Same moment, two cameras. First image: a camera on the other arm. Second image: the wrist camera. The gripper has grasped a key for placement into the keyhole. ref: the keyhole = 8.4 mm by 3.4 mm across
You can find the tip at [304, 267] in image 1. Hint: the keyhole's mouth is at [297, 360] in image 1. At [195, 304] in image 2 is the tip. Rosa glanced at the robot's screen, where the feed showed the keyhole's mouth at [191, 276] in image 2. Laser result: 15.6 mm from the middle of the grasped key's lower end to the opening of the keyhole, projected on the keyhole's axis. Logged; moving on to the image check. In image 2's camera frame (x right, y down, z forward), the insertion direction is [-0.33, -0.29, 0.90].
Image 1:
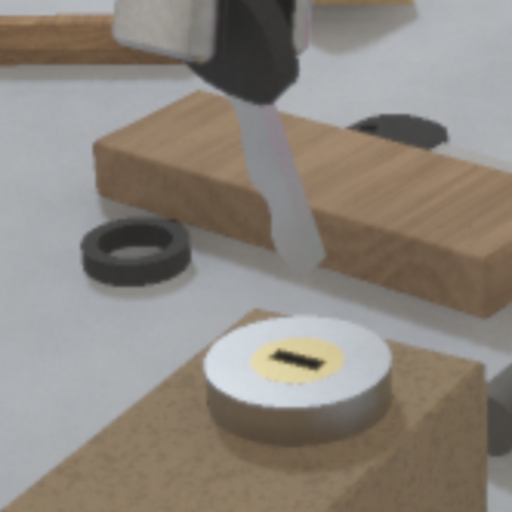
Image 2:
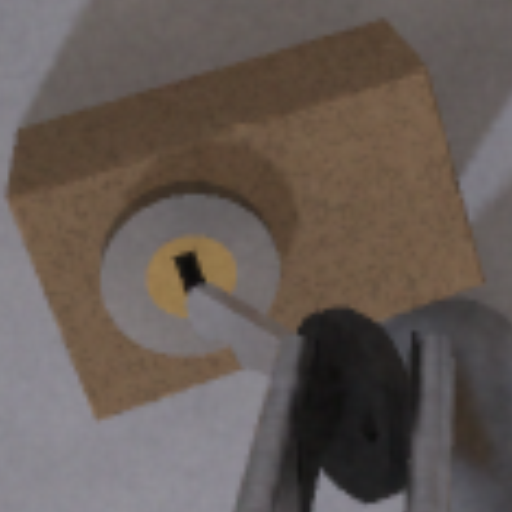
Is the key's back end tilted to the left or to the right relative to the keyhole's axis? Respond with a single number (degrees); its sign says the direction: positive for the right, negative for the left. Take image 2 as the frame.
21

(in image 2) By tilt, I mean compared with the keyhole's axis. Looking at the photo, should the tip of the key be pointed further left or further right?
It should be pointed further right.

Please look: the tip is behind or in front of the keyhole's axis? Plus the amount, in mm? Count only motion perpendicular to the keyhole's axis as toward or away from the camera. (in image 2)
2.2 mm in front

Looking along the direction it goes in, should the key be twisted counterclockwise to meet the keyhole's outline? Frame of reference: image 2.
Yes.

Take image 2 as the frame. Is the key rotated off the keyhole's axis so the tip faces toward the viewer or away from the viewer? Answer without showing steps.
Away

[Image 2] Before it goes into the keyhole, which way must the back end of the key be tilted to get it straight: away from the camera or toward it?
The back end must be tilted 3° away from the camera.
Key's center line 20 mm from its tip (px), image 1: [269, 165]
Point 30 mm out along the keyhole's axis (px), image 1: [287, 171]
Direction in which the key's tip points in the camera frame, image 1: [0.30, 0.69, 0.66]
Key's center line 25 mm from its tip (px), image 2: [275, 355]
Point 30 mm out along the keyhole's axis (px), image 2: [206, 361]
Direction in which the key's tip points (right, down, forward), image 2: [-0.64, -0.17, 0.75]
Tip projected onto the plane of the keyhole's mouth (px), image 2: [188, 264]
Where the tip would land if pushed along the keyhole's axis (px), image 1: [309, 363]

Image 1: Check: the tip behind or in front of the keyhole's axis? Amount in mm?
1.3 mm in front
